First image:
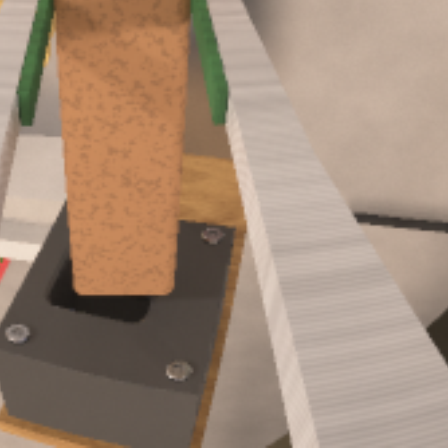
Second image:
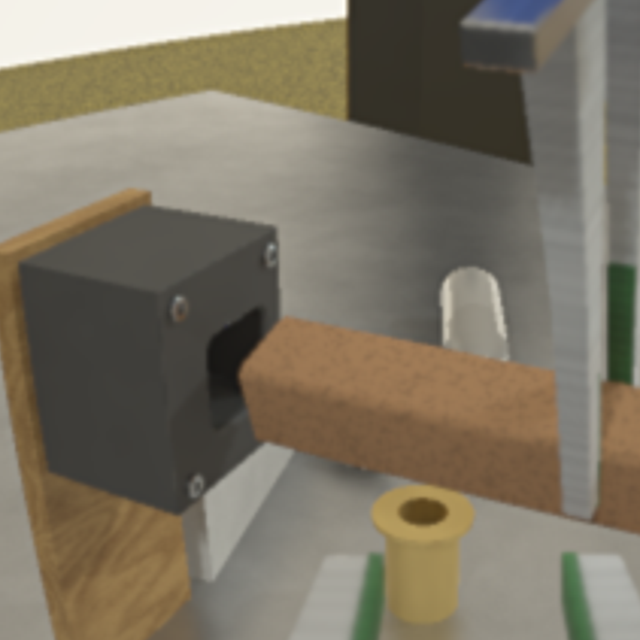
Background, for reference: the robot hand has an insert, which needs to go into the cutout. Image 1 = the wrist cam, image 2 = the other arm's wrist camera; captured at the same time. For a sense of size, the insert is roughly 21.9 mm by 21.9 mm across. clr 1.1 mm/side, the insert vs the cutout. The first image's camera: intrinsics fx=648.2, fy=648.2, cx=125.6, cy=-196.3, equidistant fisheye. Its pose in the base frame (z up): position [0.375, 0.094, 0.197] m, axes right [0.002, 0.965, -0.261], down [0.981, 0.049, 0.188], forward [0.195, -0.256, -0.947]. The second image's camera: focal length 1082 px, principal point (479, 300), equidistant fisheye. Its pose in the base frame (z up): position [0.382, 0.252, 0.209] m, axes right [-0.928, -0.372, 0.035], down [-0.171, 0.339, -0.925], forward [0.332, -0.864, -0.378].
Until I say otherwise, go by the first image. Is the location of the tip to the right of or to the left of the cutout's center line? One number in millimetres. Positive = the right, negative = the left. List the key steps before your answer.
Tip at (123, 259), cutout at (107, 276)
Gap along the axis ≈ 12.3 mm
Pushed straight in, it lands at (124, 288)
Its miss has a component of 16.3 px to the right
Scale that way ≈ 4.12 px/mm
Offset = 16.3 / 4.12 = 4.0 mm
=> +4.0
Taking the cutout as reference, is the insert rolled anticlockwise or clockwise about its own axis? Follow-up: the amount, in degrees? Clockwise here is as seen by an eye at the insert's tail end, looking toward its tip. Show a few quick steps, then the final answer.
Across its tip, its midline runs from (76, 259) to (171, 258)
Matched to the cutout, that would run from (78, 250) to (170, 268)
So it's rolled about 16° anticlockwise
=> anticlockwise, 16 deg
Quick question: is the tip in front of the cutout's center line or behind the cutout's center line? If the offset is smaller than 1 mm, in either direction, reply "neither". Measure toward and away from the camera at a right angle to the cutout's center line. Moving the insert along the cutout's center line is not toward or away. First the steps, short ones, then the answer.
The first image: tip at (123, 259), cutout at (107, 276)
The second image: tip at (272, 378), cutout at (240, 369)
Let g be the gap along the axis, d the offset away from the first image's camera, and s the offset to the right in the first image
s ≈ 4.0 mm
In the first image it looks 4.1 mm out along the axis: 0.6 g + 0.8 d - 0.02 s = 4.1
In the second image it looks 7.6 mm out along the axis: 0.86 g + 0.38 d - 0.35 s = 7.6
Solving: g = 12.2 mm, d = -3.9 mm
=> in front
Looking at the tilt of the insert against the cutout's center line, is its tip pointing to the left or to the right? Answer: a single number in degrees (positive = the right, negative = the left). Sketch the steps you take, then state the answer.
Tip at (123, 259)
50 mm back along its center line: (122, 98)
If it were straight, that would be at (122, 98)
The difference has a component of 0.0 px to the right
At about 5.31 px/mm, that's 0.0 / 5.31 = 0.0 mm
Its tail end leans asin(0.0 / 50) = 0° that way
=> 0
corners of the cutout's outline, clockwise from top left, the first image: (76, 234), (166, 251), (143, 323), (44, 300)
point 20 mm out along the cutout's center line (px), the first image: (105, 227)
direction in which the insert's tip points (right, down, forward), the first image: [0.00, 0.98, 0.19]
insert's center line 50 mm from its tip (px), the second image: (478, 426)
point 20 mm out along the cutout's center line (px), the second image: (313, 387)
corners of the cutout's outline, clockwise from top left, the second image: (207, 341), (265, 304), (269, 394), (214, 437)
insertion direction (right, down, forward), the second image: [-0.93, -0.17, 0.33]
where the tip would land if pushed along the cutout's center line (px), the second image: (227, 367)
